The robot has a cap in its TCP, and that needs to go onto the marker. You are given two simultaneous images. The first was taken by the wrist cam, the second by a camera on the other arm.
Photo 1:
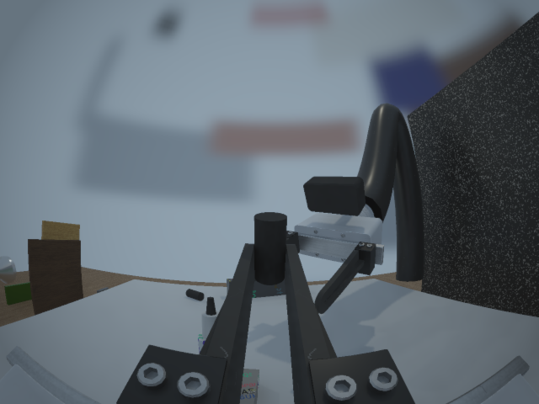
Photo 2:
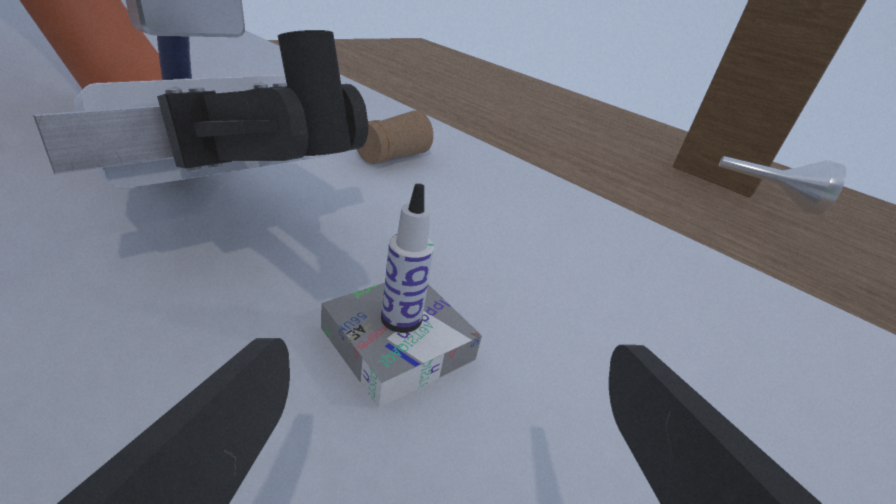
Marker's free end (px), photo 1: (210, 297)
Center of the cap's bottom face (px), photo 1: (269, 277)
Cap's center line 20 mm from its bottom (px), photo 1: (270, 240)
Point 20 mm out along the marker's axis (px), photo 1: (209, 262)
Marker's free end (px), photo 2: (419, 185)
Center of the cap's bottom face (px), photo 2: (325, 152)
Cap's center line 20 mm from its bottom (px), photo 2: (313, 80)
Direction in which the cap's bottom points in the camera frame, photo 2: [0.09, 0.94, 0.32]
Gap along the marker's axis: 14 mm
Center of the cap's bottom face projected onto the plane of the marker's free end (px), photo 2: (325, 194)
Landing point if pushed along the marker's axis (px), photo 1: (269, 303)
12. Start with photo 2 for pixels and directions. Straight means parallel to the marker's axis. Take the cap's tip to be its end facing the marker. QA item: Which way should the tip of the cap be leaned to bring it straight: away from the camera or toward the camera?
The tip should be leaned 17° away from the camera.
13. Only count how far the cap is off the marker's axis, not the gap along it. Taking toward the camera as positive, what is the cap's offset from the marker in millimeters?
13 mm
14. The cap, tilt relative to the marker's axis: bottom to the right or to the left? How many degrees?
12° right
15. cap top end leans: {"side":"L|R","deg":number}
{"side":"L","deg":12}
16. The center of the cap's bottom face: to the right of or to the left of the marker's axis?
Left
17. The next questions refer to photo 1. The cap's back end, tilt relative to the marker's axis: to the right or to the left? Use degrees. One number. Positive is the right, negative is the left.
-2
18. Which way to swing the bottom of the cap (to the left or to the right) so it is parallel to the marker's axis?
Left
